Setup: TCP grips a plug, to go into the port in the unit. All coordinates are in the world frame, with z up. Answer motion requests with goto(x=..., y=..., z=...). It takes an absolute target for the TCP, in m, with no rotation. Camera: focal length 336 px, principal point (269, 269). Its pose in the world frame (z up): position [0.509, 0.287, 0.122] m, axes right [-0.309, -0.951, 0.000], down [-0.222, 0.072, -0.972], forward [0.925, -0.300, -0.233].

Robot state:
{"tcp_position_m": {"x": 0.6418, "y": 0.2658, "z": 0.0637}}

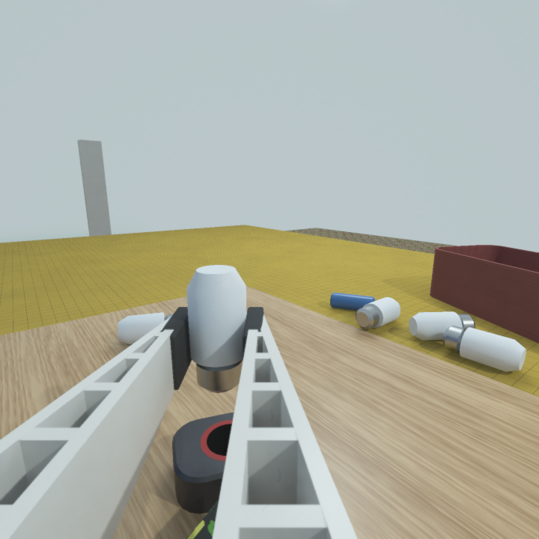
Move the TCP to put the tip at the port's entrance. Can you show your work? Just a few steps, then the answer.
Now at {"x": 0.6418, "y": 0.2658, "z": 0.0637}
Move by {"x": -0.0001, "y": -0.0028, "z": -0.0276}
x: 0.6418 - 0.0001 = 0.6417
y: 0.2658 - 0.0028 = 0.2630
z: 0.0637 - 0.0276 = 0.0361
So: goto(x=0.6417, y=0.2630, z=0.0361)
